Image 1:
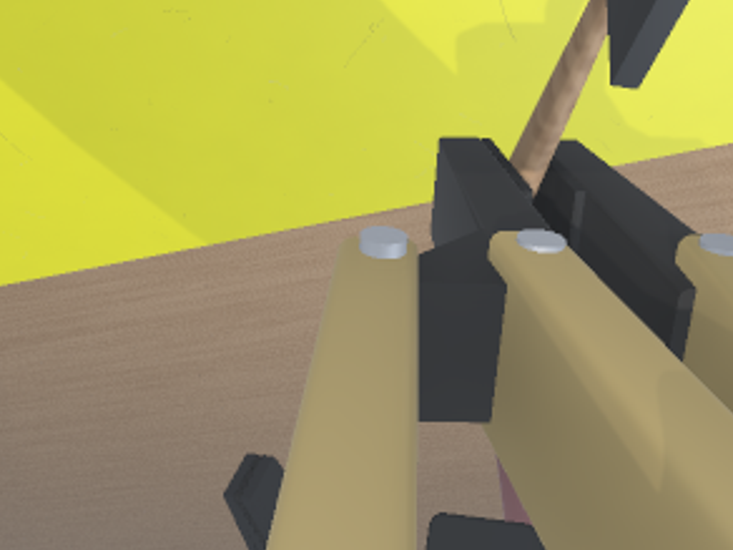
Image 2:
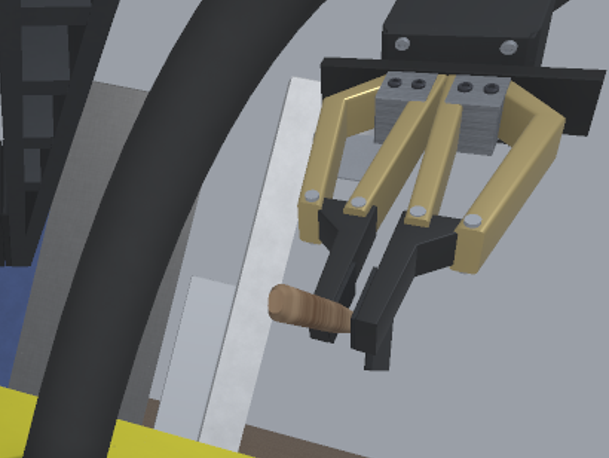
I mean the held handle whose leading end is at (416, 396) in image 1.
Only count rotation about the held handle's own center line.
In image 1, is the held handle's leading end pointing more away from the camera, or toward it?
Away
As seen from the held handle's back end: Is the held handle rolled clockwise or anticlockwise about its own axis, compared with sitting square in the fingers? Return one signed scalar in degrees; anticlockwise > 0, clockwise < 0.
-9
